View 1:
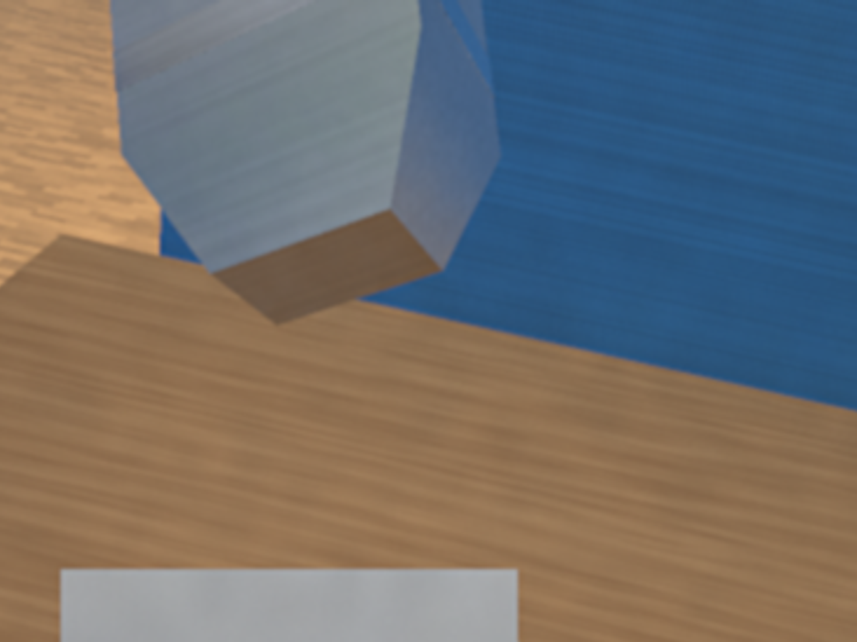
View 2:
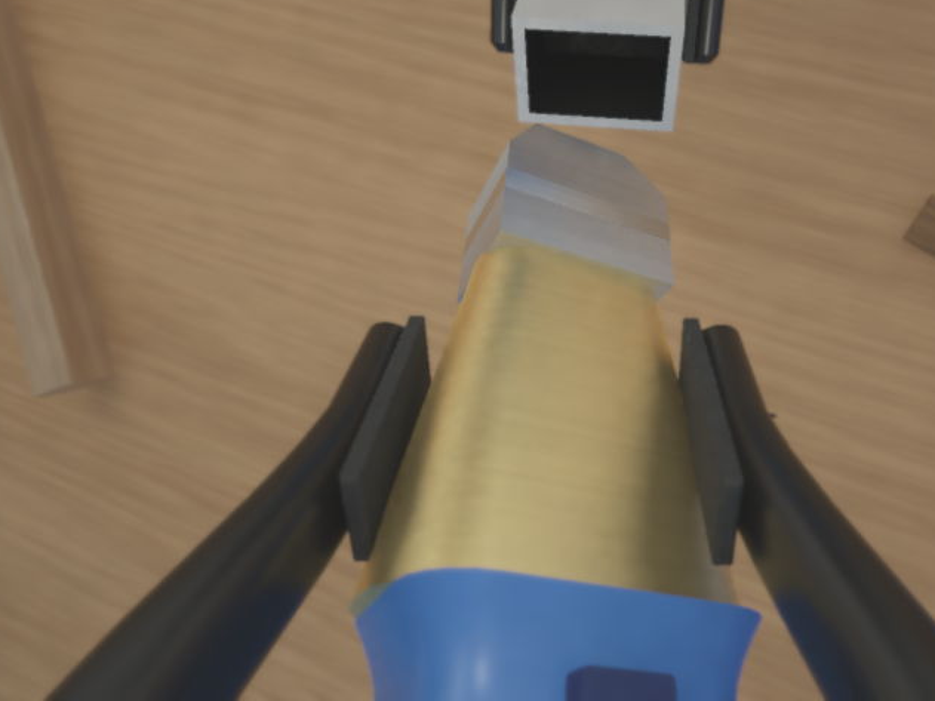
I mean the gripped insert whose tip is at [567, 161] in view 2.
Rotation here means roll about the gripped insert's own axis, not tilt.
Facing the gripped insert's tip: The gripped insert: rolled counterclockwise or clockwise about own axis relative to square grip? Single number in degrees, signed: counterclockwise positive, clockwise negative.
+26
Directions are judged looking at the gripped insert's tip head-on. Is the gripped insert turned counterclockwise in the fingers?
Yes
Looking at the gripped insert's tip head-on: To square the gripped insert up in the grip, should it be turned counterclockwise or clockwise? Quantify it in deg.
26 degrees clockwise
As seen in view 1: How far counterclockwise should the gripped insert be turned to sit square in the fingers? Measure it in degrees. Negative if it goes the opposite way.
-26
